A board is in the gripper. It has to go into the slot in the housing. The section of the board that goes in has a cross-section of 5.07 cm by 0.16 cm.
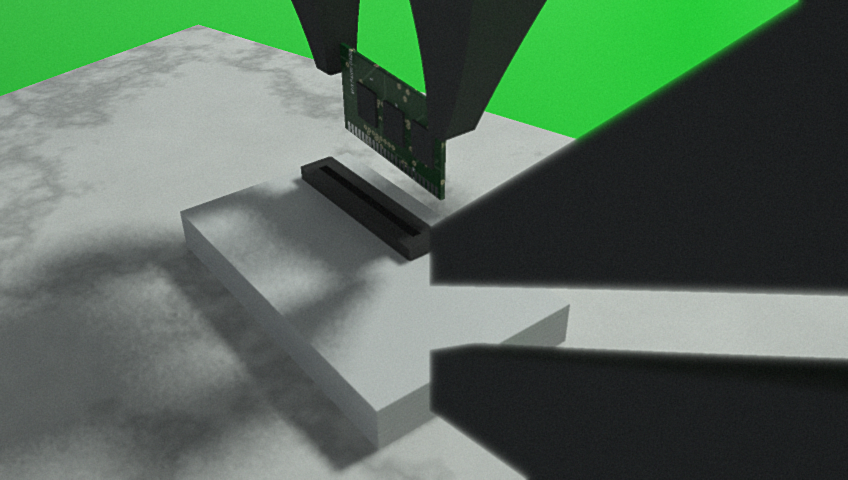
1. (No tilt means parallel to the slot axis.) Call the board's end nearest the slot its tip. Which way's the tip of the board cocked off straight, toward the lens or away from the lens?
Away
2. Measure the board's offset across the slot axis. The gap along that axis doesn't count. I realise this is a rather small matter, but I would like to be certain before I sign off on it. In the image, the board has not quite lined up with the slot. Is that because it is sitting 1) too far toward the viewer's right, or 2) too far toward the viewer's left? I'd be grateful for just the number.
1
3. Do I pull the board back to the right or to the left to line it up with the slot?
left
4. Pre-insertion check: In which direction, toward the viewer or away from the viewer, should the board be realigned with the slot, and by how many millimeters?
Toward the viewer, 5.6 mm
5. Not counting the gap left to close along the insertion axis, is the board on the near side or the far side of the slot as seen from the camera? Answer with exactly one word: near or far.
far
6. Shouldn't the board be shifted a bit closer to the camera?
Yes
